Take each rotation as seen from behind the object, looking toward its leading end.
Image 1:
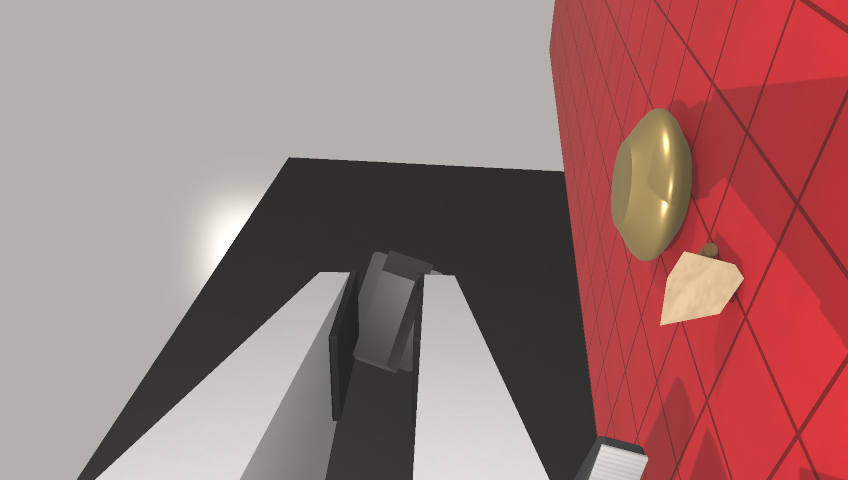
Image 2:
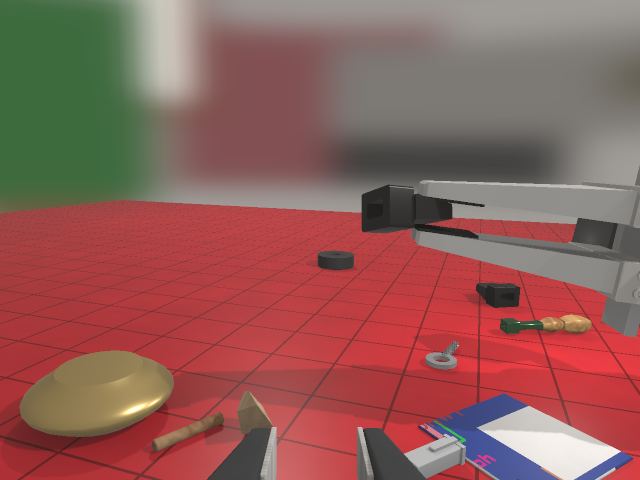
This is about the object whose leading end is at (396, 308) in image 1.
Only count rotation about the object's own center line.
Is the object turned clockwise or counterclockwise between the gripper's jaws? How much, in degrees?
17° clockwise
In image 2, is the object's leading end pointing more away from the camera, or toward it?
Toward
